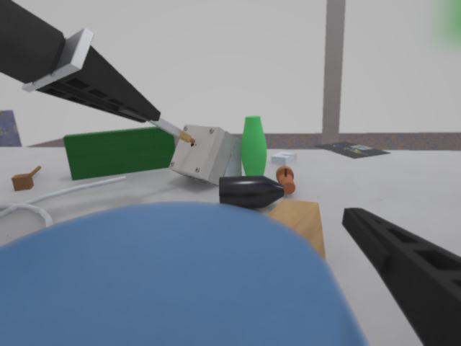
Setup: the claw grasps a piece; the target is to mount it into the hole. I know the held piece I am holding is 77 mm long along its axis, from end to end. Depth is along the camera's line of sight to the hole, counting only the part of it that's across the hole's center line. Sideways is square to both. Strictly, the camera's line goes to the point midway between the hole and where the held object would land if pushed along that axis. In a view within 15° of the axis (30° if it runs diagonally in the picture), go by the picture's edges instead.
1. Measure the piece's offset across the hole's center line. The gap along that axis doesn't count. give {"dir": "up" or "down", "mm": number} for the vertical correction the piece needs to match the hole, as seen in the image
{"dir": "down", "mm": 2.8}

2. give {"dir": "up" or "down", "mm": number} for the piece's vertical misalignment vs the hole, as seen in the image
{"dir": "up", "mm": 2.8}

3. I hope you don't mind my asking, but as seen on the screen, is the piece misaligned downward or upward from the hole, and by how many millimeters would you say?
Upward, 2.8 mm
